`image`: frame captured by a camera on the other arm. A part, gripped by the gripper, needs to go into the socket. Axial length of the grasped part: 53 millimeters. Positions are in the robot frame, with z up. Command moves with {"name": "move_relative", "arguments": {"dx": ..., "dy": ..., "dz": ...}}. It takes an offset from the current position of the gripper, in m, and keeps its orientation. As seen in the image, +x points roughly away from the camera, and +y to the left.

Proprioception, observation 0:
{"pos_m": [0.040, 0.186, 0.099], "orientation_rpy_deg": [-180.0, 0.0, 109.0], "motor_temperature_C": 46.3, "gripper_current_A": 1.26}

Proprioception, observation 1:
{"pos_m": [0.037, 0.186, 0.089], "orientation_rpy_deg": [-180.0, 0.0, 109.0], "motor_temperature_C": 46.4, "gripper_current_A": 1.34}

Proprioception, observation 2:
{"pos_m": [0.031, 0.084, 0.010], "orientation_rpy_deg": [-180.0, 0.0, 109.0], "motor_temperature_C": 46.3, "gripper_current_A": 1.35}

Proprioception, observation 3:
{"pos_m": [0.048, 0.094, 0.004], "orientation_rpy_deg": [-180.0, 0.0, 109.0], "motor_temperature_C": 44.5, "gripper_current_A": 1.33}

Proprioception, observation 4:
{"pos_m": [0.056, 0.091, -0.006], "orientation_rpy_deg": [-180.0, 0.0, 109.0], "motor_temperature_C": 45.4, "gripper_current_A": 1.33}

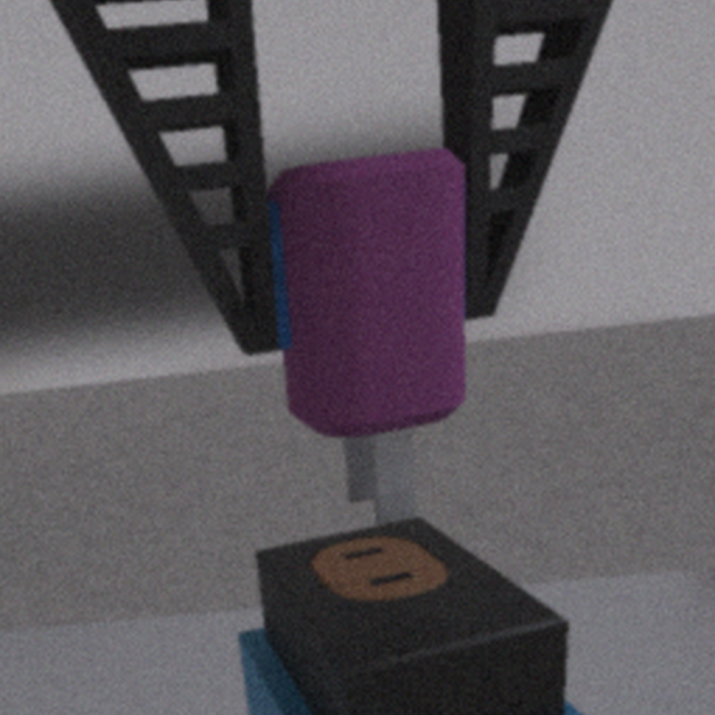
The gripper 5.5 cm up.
{"name": "move_relative", "arguments": {"dx": 0.000, "dy": 0.000, "dz": 0.055}}
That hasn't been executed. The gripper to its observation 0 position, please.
{"name": "move_relative", "arguments": {"dx": -0.016, "dy": 0.095, "dz": 0.105}}
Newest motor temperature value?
45.4 C
